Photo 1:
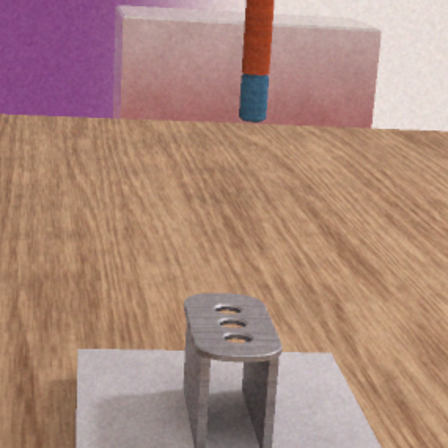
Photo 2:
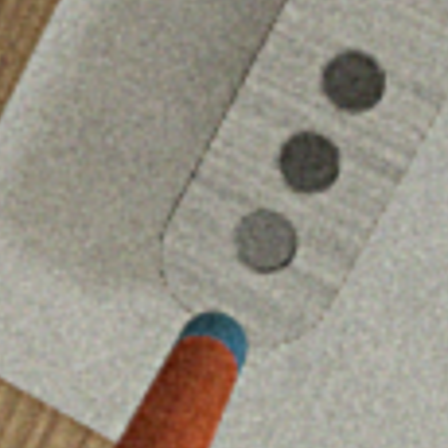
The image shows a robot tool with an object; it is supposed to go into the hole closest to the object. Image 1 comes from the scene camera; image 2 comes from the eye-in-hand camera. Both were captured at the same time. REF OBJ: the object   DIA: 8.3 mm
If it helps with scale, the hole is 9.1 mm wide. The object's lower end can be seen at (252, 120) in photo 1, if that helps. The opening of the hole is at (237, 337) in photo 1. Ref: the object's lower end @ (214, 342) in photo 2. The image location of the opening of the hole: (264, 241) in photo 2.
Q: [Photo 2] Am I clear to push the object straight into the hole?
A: Yes. It's lined up and straight, so push it straight in.
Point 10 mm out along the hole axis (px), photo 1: (239, 308)
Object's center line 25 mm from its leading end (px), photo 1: (258, 35)
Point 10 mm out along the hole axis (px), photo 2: (258, 253)
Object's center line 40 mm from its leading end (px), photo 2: (169, 434)
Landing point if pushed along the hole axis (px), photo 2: (263, 241)
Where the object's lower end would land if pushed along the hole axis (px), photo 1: (237, 337)
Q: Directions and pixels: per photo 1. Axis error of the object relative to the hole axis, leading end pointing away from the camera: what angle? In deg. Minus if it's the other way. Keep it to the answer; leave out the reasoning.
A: 0
